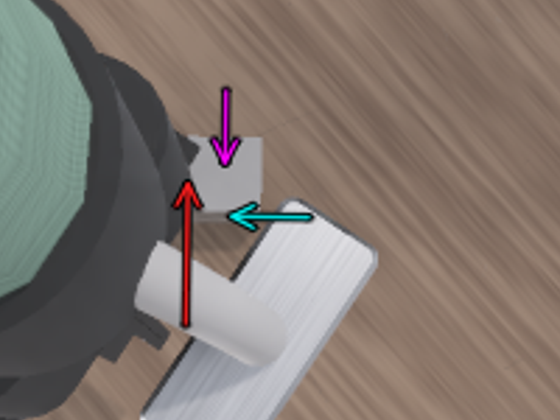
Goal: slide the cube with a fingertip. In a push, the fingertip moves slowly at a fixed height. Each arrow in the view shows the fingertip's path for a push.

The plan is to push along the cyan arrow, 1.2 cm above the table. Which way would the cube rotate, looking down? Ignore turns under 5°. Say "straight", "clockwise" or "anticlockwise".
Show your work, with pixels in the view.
The push goes from (309, 217) to (231, 216).
In the view, it goes mostly left.
The center of mass is at (224, 180).
The push's line passes below the center of mass.
Pushing left, below the center of mass, turns it clockwise.
Answer: clockwise
